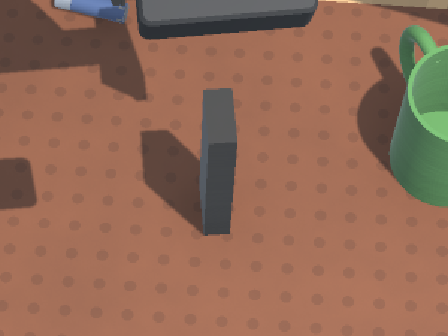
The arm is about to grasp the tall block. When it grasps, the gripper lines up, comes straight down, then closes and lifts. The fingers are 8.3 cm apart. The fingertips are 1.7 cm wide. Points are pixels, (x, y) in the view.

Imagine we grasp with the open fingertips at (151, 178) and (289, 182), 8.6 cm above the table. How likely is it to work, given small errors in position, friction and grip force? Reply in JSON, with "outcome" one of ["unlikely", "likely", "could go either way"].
{"outcome": "likely"}
